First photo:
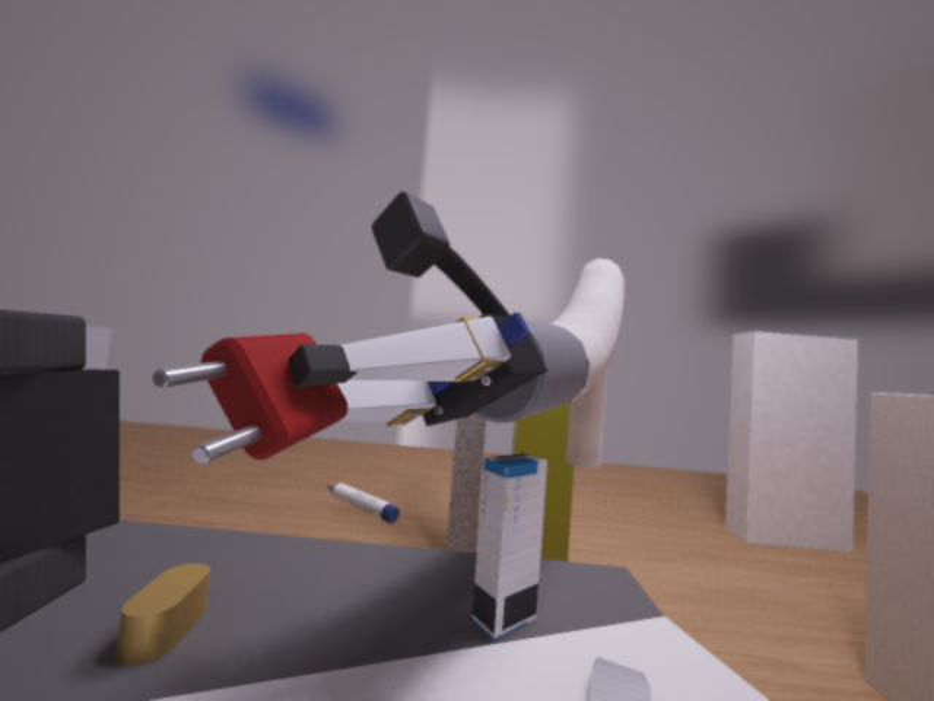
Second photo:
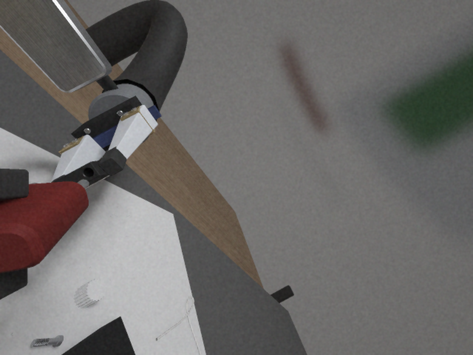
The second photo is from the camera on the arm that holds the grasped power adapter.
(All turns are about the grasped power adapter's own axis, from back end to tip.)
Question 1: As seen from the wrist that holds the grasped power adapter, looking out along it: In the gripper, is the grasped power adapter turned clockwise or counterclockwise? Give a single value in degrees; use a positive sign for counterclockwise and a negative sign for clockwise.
5
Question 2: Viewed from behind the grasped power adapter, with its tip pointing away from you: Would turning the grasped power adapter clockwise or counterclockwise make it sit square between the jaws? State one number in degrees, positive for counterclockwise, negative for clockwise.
-5
